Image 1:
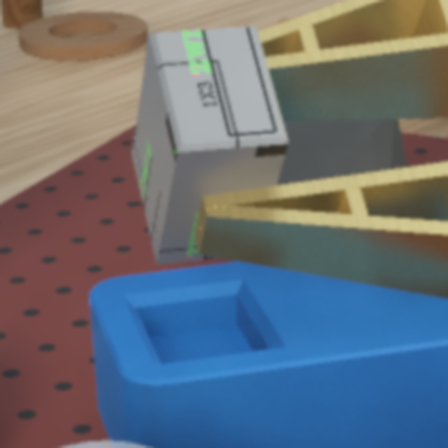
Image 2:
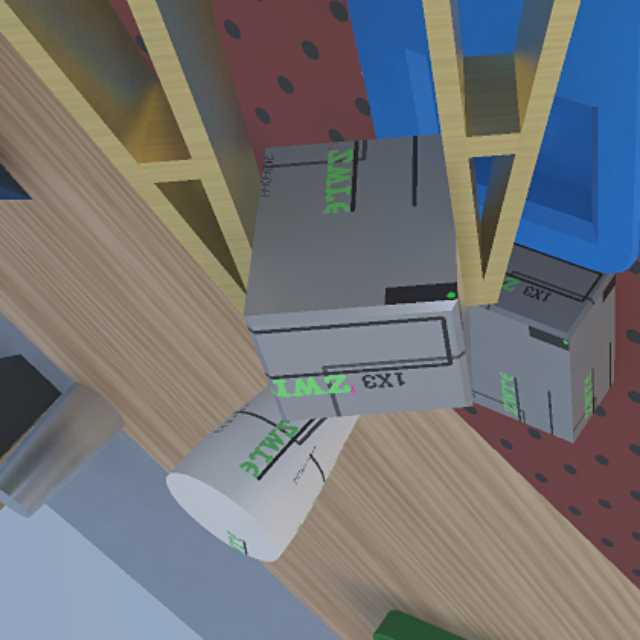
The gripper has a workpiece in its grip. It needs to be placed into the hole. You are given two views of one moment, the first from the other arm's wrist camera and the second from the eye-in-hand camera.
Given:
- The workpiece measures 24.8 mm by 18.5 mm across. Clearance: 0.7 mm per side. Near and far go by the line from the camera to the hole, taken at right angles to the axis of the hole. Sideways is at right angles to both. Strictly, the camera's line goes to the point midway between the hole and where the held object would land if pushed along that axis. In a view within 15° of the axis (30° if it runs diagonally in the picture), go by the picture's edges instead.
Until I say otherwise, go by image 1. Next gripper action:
Swing the workpiece's back end 8.9° to the left and 31.8° further from the camera, pivoting on its leading end. Shift the workpiece 0.8 mm to the right and 11.3 mm nearer to the camera. Then guide it straight in.
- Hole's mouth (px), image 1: (201, 320)
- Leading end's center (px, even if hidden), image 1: (192, 206)
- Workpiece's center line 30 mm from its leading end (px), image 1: (216, 95)
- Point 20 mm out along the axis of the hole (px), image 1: (197, 217)
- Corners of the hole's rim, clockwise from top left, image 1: (134, 298), (236, 284), (272, 343), (162, 358)
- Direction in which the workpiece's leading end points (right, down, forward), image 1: [-0.12, 0.42, 0.90]
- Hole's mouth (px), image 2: (505, 150)
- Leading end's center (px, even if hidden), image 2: (371, 194)
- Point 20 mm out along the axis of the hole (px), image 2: (431, 238)
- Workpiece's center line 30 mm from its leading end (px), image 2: (365, 351)
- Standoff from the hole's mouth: 17.6 mm
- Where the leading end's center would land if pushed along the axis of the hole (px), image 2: (438, 120)
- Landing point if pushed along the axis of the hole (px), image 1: (196, 294)
